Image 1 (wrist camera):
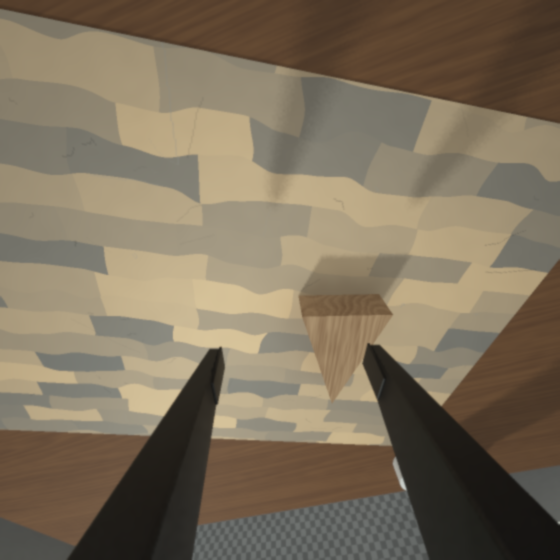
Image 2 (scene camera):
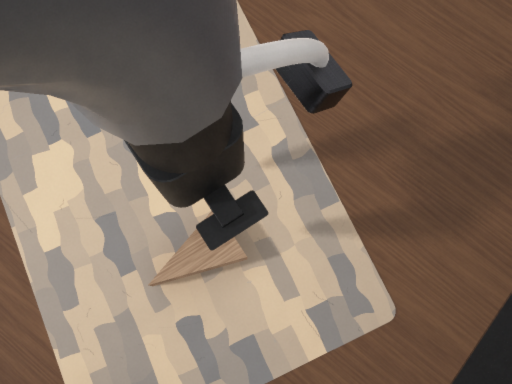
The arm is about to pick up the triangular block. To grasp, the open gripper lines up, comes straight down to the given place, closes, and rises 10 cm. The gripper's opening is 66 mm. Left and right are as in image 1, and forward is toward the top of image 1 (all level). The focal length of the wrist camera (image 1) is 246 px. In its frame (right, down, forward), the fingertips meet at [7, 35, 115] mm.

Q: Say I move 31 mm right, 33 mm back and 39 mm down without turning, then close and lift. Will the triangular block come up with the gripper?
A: Yes

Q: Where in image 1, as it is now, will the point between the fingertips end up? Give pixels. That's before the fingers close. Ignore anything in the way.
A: [334, 343]
